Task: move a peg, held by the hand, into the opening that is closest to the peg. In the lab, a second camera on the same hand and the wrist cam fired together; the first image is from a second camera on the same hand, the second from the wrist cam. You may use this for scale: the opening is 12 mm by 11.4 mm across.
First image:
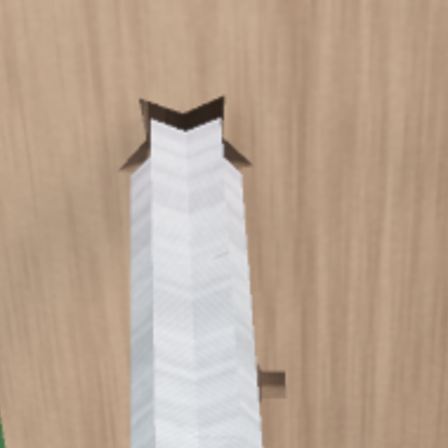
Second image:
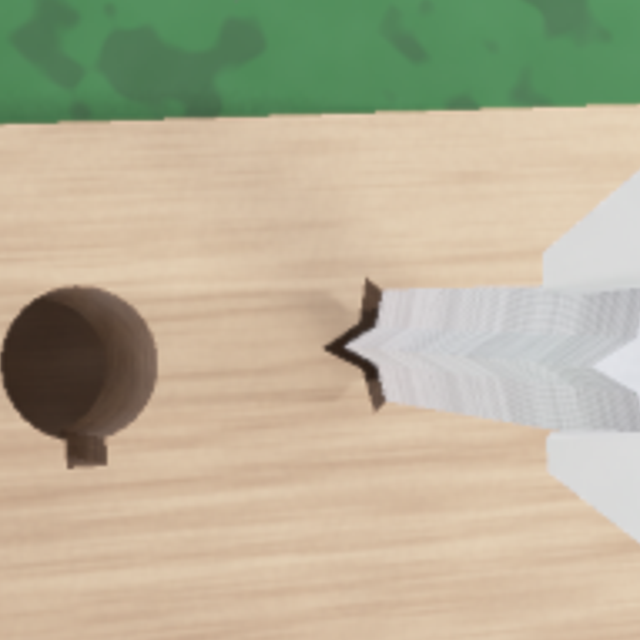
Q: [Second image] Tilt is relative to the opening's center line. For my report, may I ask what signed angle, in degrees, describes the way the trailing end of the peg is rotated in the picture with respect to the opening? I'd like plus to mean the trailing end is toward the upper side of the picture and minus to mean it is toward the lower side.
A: -2°
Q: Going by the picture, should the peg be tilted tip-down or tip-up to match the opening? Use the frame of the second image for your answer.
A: tip-down
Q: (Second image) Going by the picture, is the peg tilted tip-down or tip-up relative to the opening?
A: tip-up
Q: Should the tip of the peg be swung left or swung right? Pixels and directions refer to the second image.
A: It should be swung left.
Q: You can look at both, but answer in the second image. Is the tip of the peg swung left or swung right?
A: It's swung right.
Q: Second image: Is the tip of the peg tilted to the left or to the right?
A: The tip is tilted to the right.
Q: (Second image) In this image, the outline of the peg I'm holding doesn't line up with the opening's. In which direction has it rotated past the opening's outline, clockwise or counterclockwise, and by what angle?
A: Clockwise, 2°.
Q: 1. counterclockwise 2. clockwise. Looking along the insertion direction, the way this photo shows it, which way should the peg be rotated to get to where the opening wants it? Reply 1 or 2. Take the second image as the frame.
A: 1
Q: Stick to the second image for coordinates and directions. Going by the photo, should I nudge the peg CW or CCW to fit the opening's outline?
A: Nudge it 2° CCW.
